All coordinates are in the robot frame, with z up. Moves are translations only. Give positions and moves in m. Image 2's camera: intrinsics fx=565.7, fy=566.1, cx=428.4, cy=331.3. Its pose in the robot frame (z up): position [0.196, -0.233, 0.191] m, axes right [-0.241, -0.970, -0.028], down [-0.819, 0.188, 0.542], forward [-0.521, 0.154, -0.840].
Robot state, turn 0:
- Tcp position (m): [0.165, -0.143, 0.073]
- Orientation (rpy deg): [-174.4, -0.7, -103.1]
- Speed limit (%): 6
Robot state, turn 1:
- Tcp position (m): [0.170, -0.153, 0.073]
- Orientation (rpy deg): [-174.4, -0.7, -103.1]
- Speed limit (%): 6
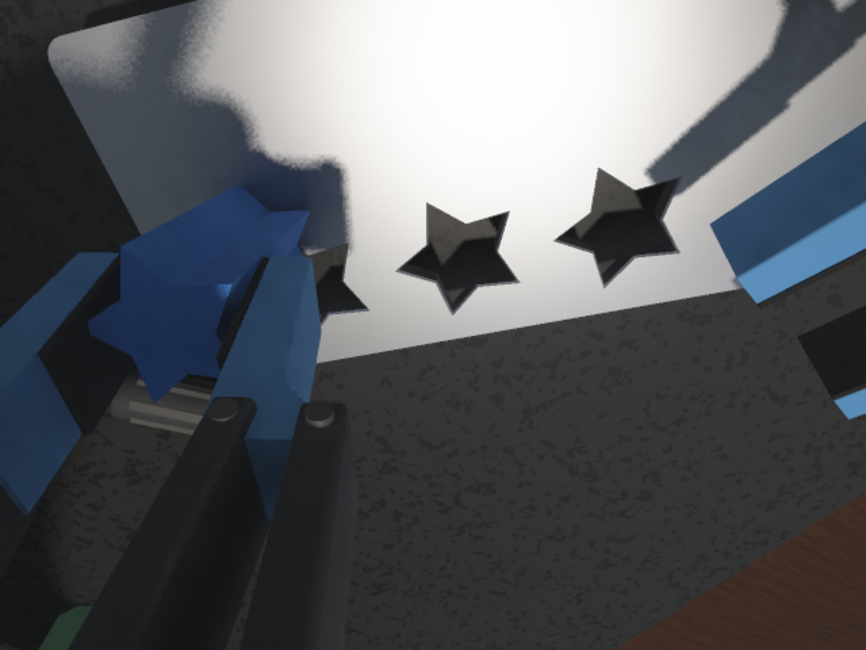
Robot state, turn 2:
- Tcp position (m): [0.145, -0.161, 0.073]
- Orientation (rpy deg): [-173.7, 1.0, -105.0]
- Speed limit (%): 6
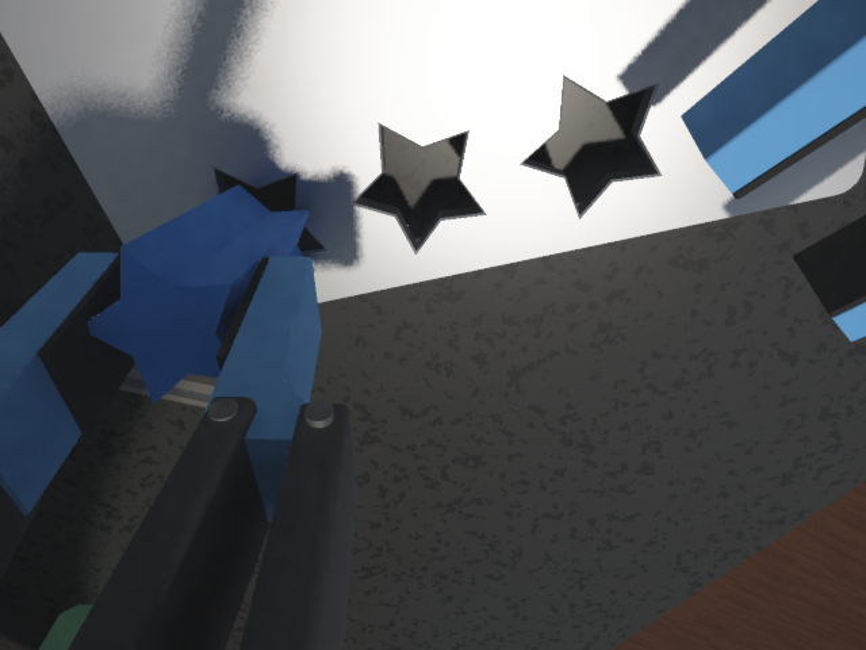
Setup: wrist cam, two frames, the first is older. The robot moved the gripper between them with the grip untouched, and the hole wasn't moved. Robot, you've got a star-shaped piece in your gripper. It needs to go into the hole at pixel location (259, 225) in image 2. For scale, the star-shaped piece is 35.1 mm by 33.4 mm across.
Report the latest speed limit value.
6%
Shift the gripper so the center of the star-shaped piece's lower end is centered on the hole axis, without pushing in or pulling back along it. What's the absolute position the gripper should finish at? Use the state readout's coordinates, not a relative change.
[0.150, -0.161, 0.073]
